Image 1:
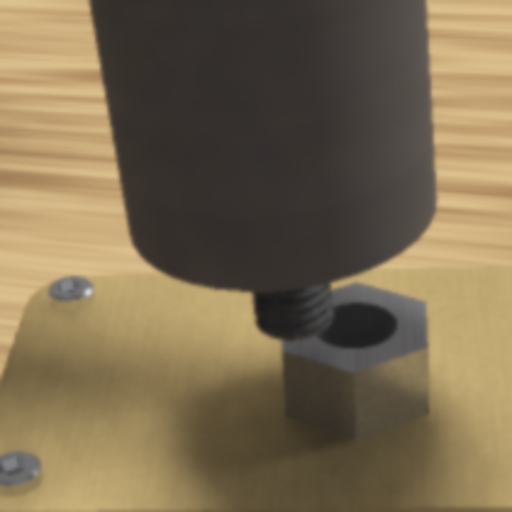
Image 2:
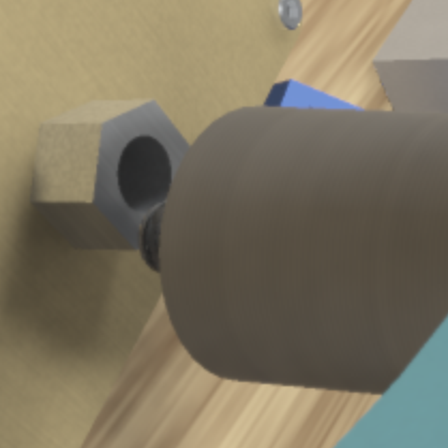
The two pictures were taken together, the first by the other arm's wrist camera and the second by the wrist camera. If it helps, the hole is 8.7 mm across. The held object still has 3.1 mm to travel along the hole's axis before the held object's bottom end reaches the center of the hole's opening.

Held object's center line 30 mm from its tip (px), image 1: (261, 29)
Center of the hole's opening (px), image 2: (145, 174)
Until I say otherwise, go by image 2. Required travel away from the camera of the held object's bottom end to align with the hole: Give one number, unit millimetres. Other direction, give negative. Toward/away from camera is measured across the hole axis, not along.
+0.8
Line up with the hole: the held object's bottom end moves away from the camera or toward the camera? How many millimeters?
Away, 0.8 mm
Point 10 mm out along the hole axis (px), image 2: (220, 174)
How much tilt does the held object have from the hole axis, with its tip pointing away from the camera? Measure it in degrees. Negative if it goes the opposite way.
+1
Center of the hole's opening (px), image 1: (355, 325)
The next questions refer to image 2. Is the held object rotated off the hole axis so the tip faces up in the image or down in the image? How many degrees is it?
Up, 2 degrees
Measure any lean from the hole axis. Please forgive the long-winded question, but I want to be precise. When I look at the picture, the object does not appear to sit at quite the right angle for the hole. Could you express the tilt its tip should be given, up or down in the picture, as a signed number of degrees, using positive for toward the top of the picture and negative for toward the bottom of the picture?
-2°
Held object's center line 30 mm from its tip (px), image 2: (399, 252)
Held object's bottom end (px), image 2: (161, 237)
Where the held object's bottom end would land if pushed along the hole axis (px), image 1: (296, 346)
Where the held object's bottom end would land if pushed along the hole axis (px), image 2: (139, 236)
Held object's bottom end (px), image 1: (294, 320)
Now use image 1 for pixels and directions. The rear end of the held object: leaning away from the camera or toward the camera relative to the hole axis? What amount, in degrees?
0 degrees
